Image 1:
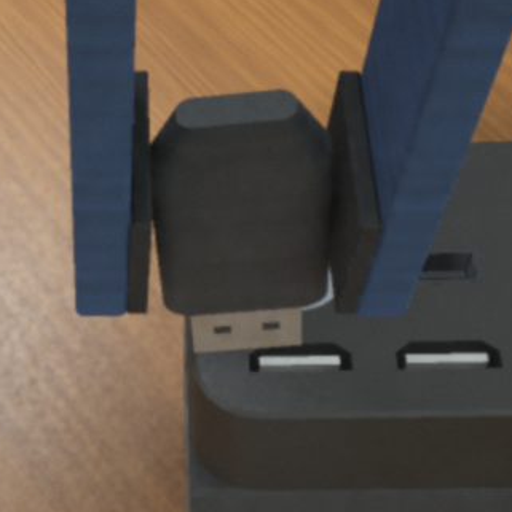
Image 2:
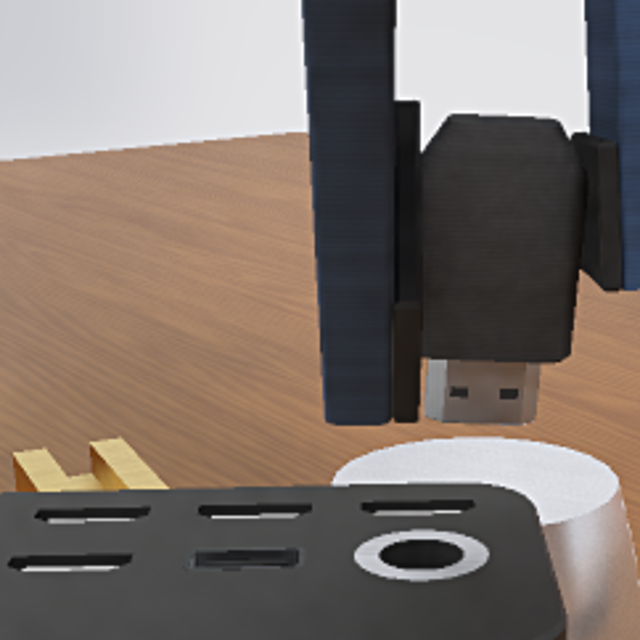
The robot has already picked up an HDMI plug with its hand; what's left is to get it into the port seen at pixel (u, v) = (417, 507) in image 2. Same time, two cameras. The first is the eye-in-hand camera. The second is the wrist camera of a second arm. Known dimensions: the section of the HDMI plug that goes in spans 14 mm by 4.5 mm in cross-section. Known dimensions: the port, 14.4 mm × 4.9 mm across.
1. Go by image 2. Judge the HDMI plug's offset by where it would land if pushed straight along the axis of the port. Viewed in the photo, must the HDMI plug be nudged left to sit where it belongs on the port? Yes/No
Yes
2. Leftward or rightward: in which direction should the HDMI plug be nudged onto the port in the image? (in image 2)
Leftward
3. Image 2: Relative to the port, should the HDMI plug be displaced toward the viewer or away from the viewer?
Toward the viewer
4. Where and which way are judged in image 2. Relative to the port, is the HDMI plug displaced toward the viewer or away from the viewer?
Away from the viewer
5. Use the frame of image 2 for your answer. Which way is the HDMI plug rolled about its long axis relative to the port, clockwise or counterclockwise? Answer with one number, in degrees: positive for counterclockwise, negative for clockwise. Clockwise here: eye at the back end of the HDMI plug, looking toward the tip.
1
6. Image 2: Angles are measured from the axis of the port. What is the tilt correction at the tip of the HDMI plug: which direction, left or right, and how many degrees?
Right, 4°
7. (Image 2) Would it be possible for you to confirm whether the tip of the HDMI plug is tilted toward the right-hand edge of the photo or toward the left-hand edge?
It is tilted toward the left-hand edge.
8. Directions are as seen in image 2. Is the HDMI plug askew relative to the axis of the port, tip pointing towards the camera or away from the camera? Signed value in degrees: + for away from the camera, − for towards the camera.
5
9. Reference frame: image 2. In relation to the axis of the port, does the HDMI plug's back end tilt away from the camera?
No
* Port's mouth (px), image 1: [299, 357]
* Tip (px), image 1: [246, 337]
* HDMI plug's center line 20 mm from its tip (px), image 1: [241, 225]
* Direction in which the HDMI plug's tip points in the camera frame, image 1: [0.12, 0.62, 0.77]
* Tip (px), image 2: [480, 418]
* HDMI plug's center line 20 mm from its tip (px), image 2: [492, 264]
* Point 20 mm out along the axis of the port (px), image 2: [415, 352]
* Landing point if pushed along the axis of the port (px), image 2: [479, 494]
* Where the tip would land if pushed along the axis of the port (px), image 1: [243, 381]
